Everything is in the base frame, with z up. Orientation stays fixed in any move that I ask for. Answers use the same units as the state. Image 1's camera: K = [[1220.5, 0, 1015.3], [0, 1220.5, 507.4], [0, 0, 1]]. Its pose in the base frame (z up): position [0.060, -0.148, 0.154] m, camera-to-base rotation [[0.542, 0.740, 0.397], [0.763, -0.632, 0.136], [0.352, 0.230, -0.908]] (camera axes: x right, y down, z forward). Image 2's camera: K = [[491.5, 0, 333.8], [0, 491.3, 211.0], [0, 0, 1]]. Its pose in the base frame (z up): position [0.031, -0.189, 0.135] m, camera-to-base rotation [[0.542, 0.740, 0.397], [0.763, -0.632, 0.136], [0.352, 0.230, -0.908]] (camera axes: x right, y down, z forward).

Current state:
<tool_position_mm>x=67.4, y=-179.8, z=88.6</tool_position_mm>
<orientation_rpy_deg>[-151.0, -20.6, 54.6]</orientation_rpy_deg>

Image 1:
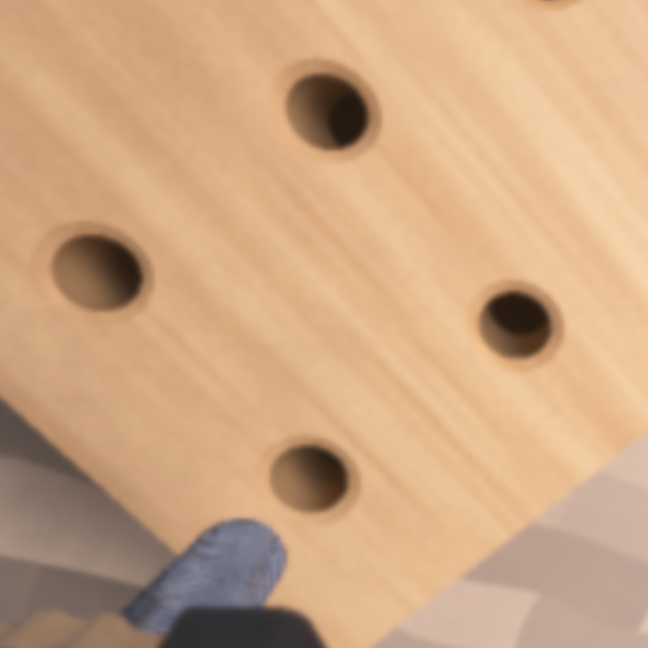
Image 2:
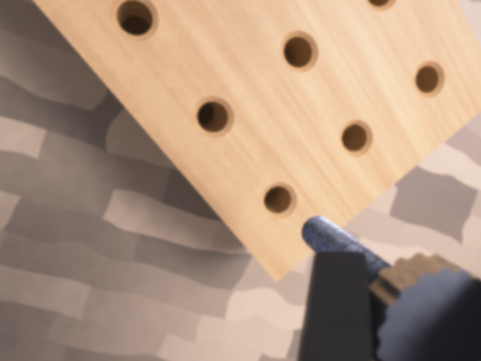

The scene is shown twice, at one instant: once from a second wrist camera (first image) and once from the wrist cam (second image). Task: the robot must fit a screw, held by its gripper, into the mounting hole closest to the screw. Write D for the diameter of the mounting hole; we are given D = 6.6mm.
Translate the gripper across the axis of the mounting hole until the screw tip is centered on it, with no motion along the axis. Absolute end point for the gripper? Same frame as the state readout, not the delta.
x=67.6, y=-180.0, z=88.6

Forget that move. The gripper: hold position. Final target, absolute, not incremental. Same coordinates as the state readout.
x=67.4, y=-179.8, z=88.6
